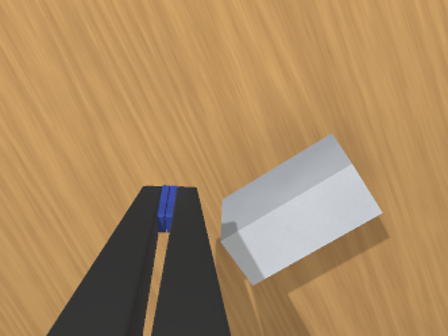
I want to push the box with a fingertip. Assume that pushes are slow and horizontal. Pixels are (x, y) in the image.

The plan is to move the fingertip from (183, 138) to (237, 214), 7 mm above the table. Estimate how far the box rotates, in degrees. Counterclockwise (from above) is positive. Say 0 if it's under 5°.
41

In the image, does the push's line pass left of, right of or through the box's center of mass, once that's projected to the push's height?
Left of it

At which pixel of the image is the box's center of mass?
(294, 205)

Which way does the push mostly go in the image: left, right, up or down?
down
